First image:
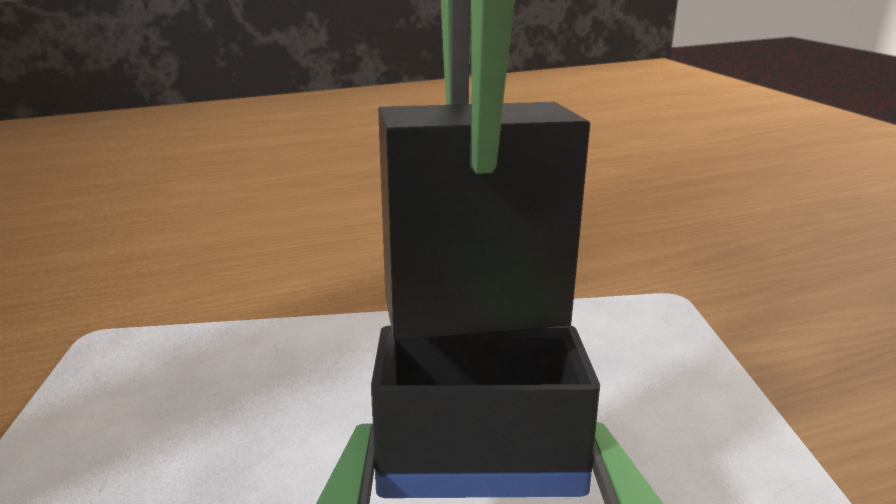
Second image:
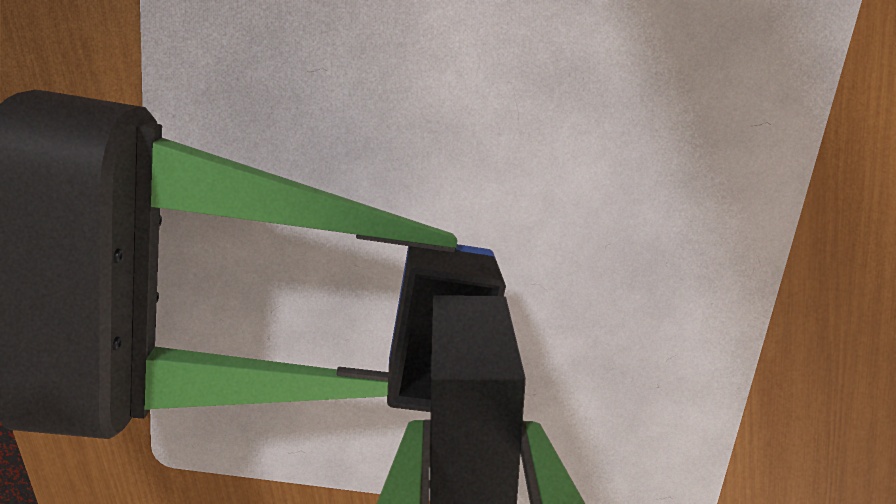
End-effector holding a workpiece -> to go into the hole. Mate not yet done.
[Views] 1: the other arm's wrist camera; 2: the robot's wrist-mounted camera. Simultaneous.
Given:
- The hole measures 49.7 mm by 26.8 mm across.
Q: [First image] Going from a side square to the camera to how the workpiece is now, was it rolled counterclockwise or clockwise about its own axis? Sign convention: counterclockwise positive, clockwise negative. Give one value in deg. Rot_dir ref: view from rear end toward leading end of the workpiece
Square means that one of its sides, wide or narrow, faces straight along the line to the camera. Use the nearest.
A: +13
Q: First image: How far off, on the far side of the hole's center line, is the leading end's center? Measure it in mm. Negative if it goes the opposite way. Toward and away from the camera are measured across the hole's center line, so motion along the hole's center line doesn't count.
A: +7.2
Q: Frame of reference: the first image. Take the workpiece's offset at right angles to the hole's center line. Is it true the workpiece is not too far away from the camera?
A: No
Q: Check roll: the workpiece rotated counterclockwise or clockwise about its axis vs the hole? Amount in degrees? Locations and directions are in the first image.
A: 9° counterclockwise
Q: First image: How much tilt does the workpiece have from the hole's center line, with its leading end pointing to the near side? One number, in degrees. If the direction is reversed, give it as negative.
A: -3
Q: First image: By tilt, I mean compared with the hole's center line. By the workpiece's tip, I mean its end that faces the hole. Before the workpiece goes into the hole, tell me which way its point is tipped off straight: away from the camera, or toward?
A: Away
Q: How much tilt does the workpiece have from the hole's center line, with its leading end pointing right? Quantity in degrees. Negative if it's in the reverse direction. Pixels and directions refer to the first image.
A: 0
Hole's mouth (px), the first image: (481, 354)
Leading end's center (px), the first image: (474, 310)
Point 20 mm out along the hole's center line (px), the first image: (483, 287)
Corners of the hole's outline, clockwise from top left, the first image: (394, 332), (563, 331), (582, 380), (388, 381)
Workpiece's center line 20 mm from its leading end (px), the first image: (476, 245)
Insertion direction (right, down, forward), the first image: [0.00, 0.94, 0.35]
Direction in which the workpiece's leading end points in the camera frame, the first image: [-0.01, 0.92, 0.40]
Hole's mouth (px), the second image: (444, 345)
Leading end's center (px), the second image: (467, 357)
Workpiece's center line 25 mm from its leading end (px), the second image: (470, 395)
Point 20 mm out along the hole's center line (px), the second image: (448, 373)
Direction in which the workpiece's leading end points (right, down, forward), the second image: [-0.01, -0.33, 0.94]
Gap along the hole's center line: 9.8 mm
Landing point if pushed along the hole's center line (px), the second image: (465, 344)
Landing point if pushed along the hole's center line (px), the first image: (473, 341)
